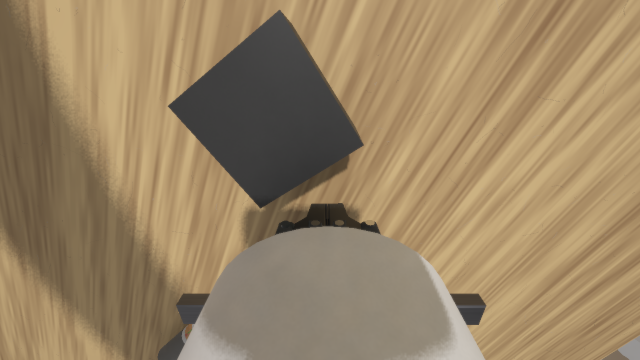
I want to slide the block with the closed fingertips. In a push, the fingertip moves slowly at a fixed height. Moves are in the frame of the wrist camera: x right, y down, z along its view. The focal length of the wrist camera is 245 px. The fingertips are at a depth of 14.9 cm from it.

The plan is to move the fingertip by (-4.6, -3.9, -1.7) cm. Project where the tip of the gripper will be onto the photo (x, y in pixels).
(241, 150)

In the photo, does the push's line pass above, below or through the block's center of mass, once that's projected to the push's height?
Below it

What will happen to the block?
It slides, and turns clockwise by about 40° (seen from above).

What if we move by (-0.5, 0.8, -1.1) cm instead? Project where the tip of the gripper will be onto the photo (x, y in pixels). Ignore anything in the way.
(319, 235)

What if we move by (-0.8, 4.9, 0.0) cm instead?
(314, 298)
